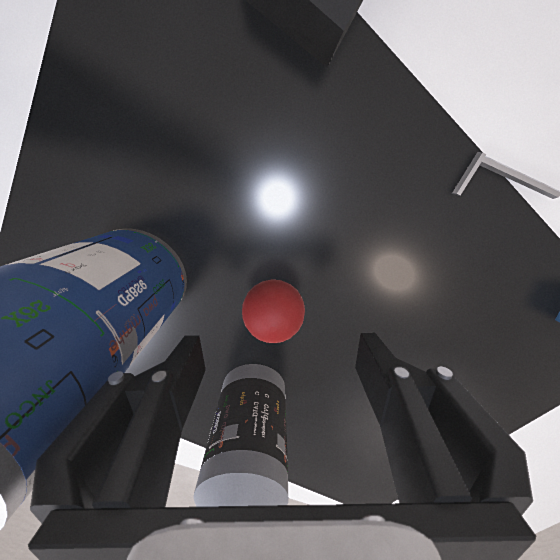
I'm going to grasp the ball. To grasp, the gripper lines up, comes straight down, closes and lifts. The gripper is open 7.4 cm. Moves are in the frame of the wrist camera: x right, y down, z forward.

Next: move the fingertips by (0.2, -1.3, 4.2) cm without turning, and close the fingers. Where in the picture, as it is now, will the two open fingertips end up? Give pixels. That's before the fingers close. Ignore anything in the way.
(226, 313) and (339, 311)

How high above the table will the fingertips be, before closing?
2.1 cm

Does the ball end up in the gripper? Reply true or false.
true

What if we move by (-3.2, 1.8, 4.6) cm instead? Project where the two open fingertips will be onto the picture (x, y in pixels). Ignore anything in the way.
(178, 359) and (288, 357)

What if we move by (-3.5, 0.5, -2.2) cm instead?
(90, 385) and (285, 382)

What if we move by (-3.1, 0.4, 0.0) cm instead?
(138, 362) and (293, 360)

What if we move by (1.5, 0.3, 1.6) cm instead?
(240, 350) and (375, 347)
